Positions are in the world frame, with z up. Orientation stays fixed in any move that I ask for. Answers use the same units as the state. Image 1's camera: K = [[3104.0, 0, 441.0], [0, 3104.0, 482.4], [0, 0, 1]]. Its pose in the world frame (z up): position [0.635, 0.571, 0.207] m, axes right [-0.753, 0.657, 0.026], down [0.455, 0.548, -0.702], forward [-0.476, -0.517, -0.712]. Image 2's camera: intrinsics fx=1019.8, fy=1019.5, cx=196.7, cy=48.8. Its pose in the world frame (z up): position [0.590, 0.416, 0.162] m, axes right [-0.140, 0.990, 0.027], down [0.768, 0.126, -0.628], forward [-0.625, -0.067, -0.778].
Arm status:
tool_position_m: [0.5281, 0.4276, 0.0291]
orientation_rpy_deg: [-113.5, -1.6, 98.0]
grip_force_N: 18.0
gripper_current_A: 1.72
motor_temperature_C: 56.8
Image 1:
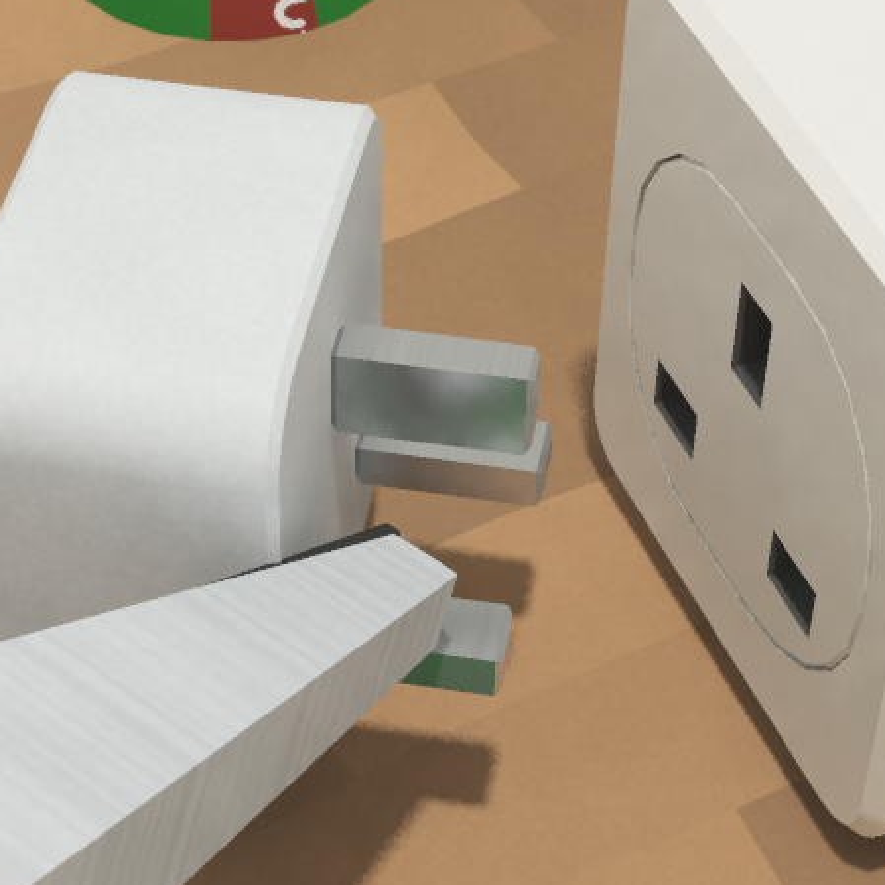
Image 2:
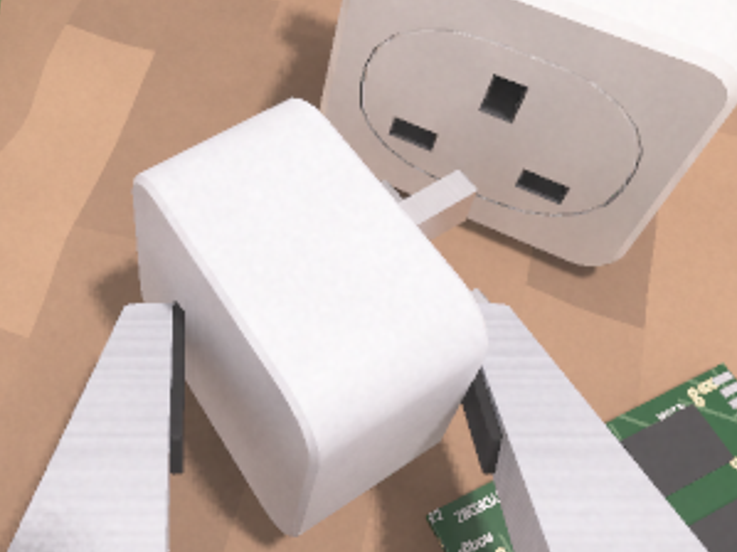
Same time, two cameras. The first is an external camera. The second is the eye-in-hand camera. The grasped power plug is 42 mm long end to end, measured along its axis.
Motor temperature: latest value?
56.8 C
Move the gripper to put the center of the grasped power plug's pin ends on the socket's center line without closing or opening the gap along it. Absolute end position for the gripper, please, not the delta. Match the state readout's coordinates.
[0.5281, 0.4276, 0.0291]
